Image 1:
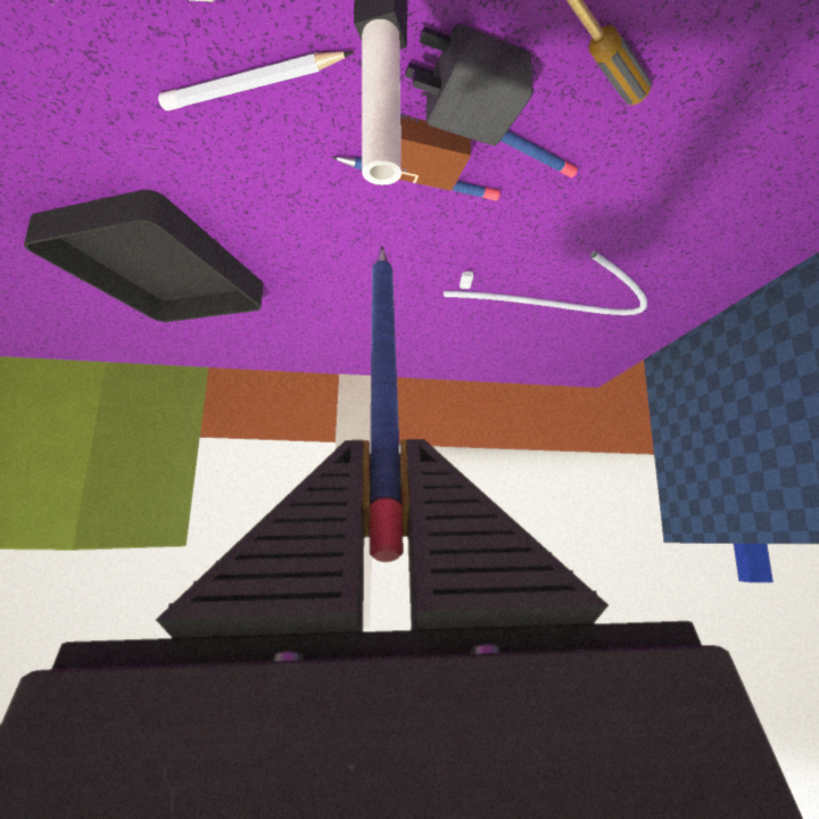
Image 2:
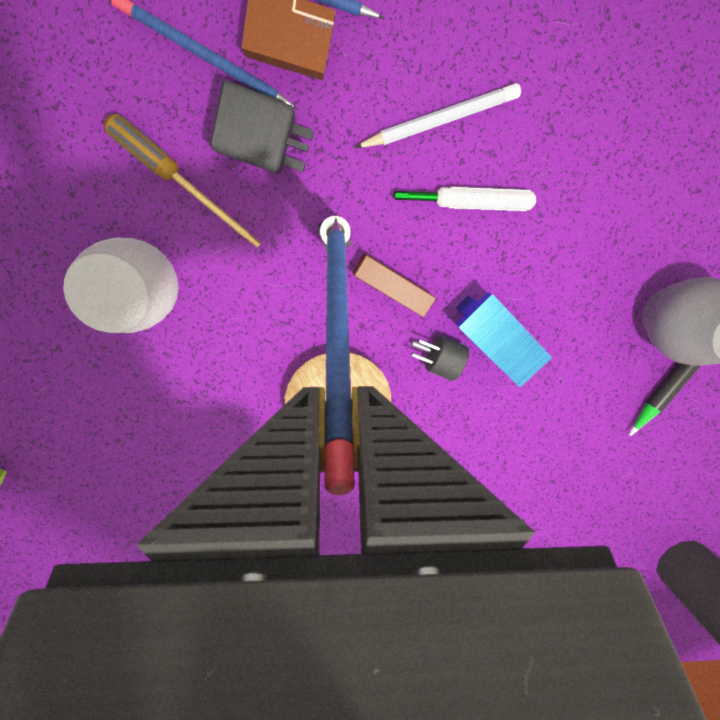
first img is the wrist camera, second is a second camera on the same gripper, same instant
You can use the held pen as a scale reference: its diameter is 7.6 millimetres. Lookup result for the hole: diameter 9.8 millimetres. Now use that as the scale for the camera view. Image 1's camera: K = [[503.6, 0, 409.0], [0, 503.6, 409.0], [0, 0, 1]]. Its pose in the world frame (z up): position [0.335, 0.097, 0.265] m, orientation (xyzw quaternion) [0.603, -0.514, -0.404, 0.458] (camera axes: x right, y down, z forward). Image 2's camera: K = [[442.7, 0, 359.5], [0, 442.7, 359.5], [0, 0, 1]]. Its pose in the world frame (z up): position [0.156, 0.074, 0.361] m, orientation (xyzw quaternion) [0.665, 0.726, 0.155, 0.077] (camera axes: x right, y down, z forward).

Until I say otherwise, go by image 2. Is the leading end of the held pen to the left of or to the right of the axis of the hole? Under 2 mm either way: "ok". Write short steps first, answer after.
Leading end at (335, 217), hole at (335, 231)
Gap along the axis ≈ 28.3 mm
Pushed straight in, it lands at (335, 222)
Its miss has a component of 0.4 px right
Scale that way ≈ 1.97 px/mm
Offset = 0.4 / 1.97 = 0.2 mm
Answer: ok
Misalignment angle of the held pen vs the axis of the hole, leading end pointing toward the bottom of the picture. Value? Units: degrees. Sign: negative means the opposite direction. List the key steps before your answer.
Leading end at (335, 217)
50 mm back along its center line: (336, 288)
If it were straight, that would be at (336, 205)
The difference has a component of 81.7 px toward the bottom of the picture
At about 2.93 px/mm, that's 81.7 / 2.93 = 27.9 mm
Its tail end leans asin(27.9 / 50) = 34° that way, so its leading end points toward the top of the picture
Answer: -34
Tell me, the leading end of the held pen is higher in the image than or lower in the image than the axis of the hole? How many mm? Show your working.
Leading end at (335, 217), hole at (335, 231)
Gap along the axis ≈ 28.3 mm
Pushed straight in, it lands at (335, 222)
Its miss has a component of 9.3 px toward the top of the picture
Scale that way ≈ 2.05 px/mm
Offset = 9.3 / 2.05 = 4.5 mm
Answer: Higher, 4.5 mm
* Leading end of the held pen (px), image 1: (382, 246)
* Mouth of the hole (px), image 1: (381, 173)
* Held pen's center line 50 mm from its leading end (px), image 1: (383, 326)
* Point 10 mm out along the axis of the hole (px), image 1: (382, 196)
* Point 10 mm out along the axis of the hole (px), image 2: (335, 230)
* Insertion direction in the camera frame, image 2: [-0.06, -0.23, 0.97]
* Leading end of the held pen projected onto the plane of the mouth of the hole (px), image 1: (381, 180)
